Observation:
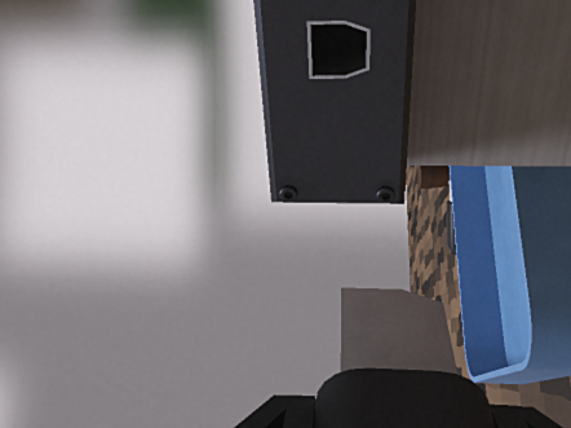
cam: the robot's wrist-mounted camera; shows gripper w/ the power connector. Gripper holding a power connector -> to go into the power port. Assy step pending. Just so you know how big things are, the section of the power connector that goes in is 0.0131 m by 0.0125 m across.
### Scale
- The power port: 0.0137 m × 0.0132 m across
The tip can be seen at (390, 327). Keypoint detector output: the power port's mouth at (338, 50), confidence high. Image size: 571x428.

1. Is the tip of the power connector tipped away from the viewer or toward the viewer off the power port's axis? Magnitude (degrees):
7 degrees away

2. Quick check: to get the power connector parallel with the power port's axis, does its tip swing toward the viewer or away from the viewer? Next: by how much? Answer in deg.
7 degrees toward
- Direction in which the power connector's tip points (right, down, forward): [0.10, -0.42, 0.90]
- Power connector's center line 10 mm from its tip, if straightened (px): (396, 400)
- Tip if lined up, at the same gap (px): (333, 325)
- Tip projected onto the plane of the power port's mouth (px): (369, 50)
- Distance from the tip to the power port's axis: 7.3 mm
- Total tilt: 7 degrees
